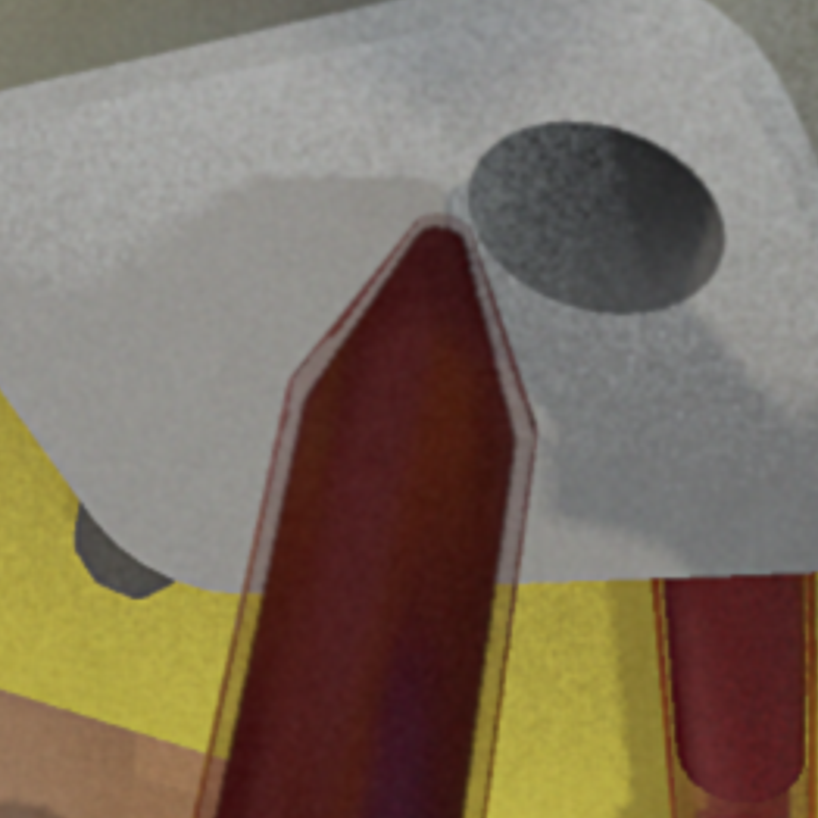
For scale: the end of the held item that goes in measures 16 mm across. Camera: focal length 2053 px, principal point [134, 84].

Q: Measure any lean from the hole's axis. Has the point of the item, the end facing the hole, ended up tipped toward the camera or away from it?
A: Toward the camera
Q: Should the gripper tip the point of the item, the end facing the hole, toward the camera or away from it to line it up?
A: Away from it
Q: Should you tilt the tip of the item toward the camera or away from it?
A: away
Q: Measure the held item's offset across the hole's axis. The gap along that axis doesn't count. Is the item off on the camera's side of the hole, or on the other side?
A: the other side
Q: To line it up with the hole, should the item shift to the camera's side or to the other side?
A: the camera's side
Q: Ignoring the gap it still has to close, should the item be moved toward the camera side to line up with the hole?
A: Yes
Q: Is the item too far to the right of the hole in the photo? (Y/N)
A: N
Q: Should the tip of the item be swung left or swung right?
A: It should be swung right.
